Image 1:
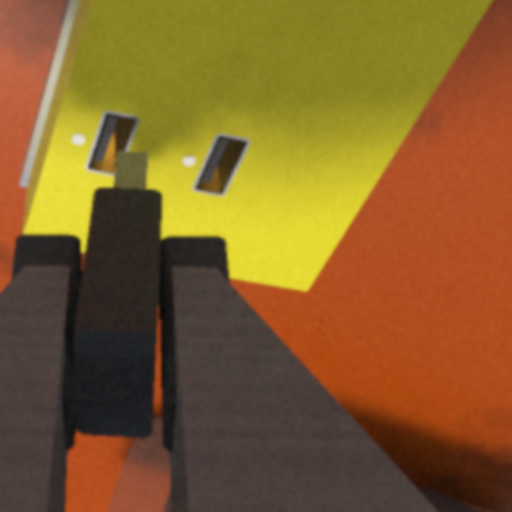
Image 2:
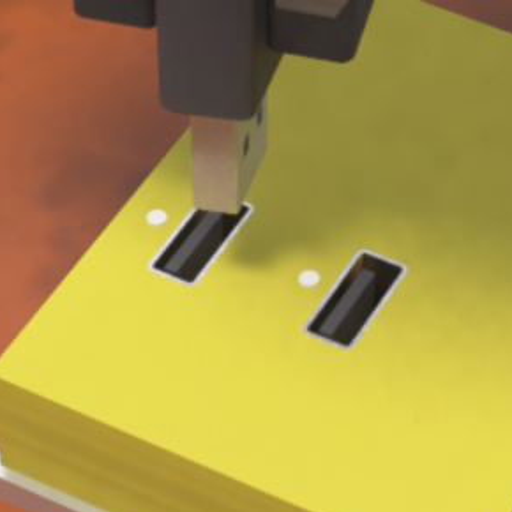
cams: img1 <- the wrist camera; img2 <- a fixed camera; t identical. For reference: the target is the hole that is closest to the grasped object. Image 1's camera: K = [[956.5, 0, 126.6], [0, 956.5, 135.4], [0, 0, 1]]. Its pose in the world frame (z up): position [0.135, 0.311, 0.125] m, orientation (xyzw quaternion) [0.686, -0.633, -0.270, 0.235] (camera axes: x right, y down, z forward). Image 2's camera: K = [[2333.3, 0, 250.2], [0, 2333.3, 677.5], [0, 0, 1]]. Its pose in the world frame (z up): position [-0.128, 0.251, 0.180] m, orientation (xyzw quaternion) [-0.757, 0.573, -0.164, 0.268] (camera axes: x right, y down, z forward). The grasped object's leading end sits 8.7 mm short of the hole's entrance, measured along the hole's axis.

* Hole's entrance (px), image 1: [111, 144]
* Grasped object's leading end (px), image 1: [131, 184]
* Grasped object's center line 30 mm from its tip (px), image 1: [118, 334]
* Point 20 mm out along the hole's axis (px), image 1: [109, 244]
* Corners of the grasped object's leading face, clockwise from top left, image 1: [116, 150], [148, 151], [146, 217], [116, 215]
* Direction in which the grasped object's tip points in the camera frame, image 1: [0.06, -0.56, 0.83]
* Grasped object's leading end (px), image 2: [231, 178]
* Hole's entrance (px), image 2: [201, 237]
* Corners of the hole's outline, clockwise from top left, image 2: [210, 192], [251, 208], [191, 284], [150, 267]
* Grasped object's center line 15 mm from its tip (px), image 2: [228, 41]
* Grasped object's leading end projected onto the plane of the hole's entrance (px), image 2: [231, 241]
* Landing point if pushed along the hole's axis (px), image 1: [131, 143]

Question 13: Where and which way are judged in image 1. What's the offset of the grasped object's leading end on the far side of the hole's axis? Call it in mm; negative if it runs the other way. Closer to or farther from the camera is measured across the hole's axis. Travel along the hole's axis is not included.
-0.2

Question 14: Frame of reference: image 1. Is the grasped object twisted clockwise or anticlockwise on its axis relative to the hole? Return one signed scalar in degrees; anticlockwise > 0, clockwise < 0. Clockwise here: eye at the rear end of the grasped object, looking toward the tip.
14

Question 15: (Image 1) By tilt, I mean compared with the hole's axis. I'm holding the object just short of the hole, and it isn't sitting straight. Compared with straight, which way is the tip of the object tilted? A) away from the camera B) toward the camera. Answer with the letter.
A

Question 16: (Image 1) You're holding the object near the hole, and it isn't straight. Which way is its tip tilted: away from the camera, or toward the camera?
away
